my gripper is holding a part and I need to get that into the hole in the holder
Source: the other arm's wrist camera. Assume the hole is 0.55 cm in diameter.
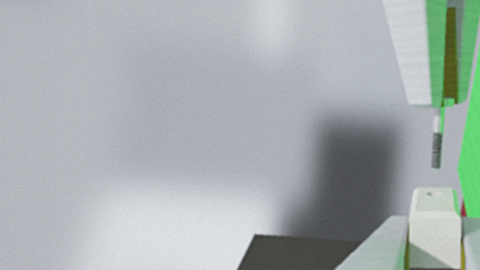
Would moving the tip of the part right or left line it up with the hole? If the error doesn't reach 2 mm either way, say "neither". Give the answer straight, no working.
neither

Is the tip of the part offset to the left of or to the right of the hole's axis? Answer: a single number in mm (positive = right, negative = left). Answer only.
0.4

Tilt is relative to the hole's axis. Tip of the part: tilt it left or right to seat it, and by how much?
Right by 4°

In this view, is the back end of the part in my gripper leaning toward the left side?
No

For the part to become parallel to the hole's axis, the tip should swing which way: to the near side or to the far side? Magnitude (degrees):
far side, 1 degree

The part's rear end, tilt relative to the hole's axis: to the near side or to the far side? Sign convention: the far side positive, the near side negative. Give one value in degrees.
1

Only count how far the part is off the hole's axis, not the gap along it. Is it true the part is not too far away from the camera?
Yes

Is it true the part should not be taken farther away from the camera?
No

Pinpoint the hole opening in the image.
[434, 193]

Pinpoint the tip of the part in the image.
[435, 168]

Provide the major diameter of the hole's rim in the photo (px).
15 px

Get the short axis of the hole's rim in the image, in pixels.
5 px

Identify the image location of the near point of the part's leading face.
[435, 169]

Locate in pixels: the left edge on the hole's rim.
[426, 193]

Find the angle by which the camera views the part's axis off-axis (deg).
77 degrees

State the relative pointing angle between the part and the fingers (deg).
6 degrees

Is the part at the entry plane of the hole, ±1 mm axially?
no

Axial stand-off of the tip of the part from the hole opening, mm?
10.4 mm

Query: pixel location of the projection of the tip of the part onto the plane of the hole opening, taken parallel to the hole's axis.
[435, 196]

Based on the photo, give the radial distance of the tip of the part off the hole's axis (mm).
3.0 mm
